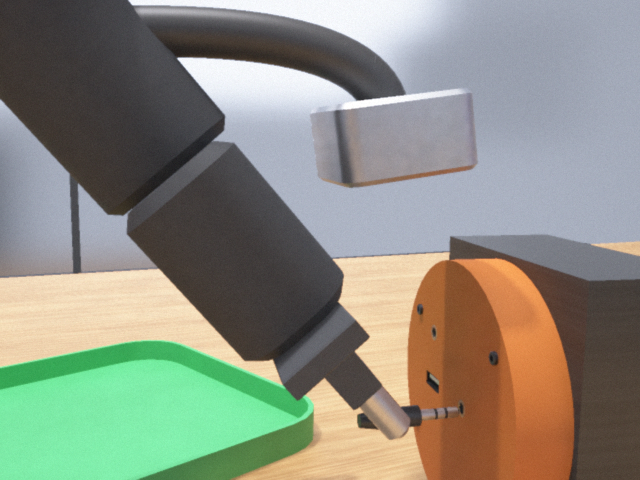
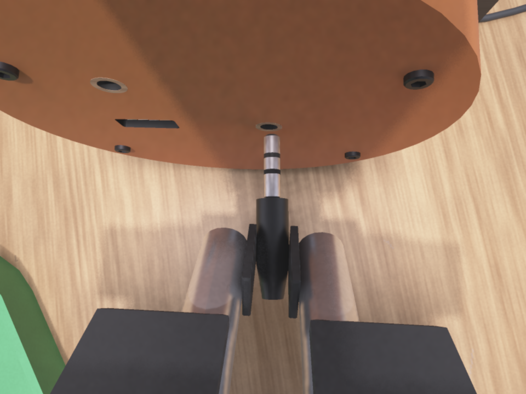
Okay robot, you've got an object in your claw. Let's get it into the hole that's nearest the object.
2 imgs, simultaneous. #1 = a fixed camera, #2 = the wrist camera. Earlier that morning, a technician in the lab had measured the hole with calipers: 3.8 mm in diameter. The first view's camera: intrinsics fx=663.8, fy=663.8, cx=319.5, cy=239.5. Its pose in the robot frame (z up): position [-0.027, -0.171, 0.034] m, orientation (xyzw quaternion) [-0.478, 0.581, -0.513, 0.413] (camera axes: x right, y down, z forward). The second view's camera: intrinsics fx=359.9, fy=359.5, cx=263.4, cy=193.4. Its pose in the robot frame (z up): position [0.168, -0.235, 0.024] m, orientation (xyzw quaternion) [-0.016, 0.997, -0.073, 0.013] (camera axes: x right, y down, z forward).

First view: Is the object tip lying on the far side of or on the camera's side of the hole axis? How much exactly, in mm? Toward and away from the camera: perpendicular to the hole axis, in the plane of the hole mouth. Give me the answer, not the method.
Camera's side, 0.3 mm

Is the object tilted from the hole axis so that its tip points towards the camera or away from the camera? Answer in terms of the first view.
Away

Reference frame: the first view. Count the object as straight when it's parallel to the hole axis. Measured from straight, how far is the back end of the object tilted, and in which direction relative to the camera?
2°, toward the camera

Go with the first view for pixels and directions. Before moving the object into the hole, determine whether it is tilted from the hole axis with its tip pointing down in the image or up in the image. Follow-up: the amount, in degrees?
Up, 1 degree

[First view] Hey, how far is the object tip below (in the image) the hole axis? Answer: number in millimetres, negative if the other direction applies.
1.0

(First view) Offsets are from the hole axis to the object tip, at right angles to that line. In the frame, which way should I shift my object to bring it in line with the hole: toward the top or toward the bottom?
top
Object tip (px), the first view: (457, 411)
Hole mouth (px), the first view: (461, 408)
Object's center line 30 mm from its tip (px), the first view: (371, 419)
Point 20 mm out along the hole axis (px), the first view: (404, 412)
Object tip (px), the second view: (271, 135)
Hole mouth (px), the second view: (268, 126)
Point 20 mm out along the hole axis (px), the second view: (265, 220)
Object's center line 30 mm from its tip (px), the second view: (272, 277)
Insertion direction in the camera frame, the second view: [0.03, -0.99, 0.14]
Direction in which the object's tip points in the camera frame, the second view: [0.00, -0.99, 0.14]
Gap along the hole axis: 1.6 mm
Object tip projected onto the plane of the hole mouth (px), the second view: (272, 128)
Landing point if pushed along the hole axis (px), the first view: (462, 411)
